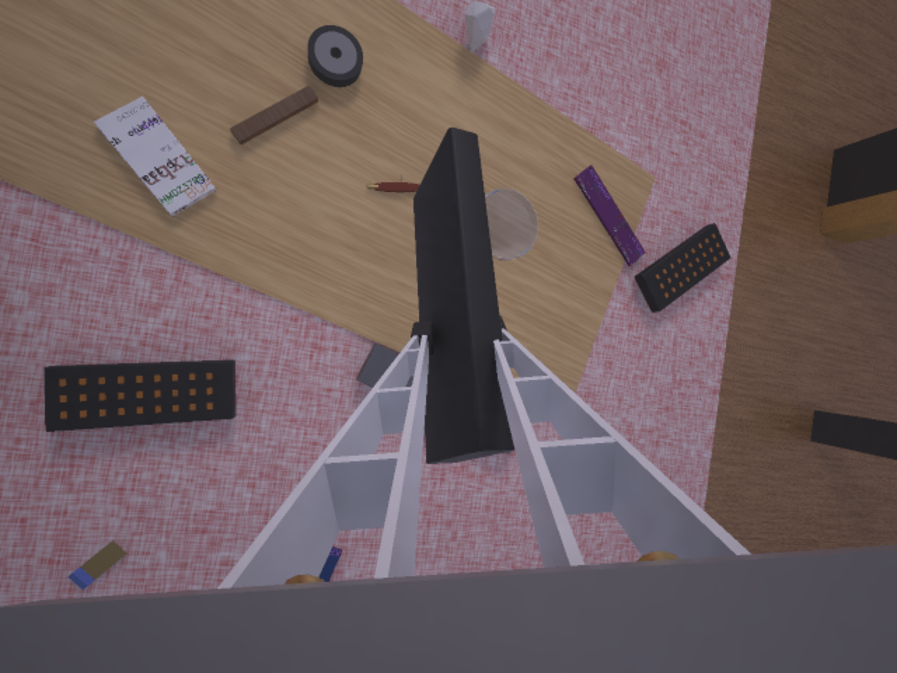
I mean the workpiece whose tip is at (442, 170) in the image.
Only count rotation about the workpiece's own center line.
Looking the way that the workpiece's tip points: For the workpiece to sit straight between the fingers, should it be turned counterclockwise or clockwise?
counterclockwise
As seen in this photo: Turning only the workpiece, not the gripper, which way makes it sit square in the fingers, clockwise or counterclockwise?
counterclockwise
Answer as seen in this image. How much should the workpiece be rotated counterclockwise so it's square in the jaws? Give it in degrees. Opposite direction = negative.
25
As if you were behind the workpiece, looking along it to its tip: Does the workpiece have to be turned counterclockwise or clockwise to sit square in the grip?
counterclockwise
